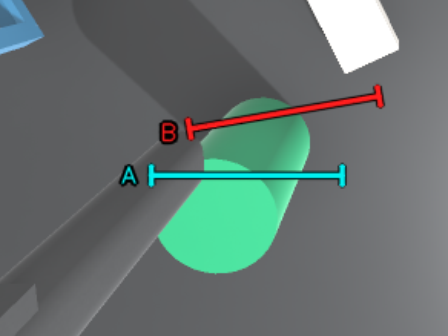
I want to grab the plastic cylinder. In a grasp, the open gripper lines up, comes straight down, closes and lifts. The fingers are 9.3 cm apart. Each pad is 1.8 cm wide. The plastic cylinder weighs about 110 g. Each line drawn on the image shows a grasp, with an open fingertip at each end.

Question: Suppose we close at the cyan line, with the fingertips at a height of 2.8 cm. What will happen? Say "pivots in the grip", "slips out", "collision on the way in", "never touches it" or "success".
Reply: success
